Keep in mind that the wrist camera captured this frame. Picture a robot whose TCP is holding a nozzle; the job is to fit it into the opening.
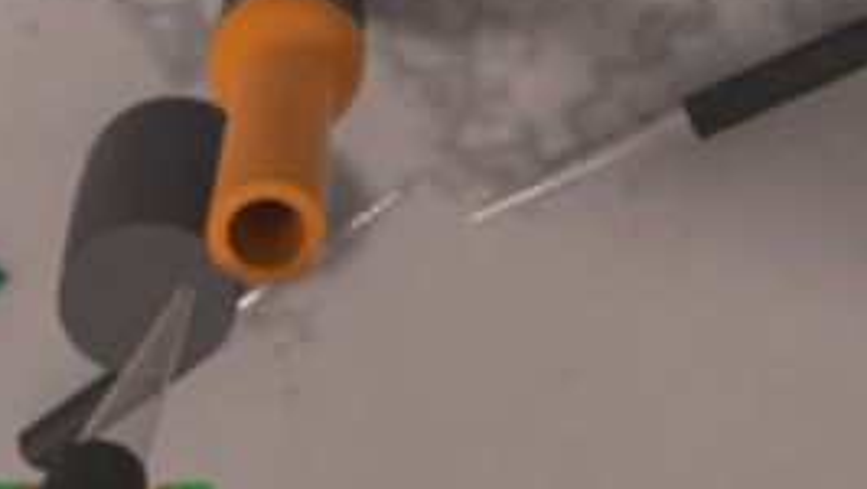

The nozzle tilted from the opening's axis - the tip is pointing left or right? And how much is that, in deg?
right, 5.4°

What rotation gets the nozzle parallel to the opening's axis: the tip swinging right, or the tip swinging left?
left

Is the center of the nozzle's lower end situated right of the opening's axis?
no

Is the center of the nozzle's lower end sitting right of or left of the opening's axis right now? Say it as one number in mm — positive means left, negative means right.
+8.3

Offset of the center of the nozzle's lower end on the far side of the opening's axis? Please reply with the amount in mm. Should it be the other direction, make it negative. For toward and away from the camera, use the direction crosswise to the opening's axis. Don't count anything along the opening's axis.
+5.1

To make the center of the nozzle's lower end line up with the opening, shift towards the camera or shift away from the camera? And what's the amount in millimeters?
towards, 5.1 mm

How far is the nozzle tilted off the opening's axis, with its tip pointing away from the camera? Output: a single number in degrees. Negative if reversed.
+4.5

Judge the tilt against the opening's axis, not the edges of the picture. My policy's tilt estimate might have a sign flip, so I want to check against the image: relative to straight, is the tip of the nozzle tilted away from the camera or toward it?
The tip is tilted away from the camera.

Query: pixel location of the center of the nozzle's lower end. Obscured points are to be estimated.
[187, 291]

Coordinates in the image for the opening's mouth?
[266, 233]

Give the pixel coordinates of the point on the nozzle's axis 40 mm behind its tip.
[115, 444]

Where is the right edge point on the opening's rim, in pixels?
[306, 238]

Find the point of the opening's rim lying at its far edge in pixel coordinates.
[260, 269]

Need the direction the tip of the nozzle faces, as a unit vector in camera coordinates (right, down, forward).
[-0.11, -0.22, 0.97]

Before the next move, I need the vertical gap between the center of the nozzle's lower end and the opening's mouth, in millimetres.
7.7 mm

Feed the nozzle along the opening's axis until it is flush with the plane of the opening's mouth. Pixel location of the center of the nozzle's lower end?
[192, 262]

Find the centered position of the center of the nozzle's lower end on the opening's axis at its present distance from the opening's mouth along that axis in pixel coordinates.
[263, 261]
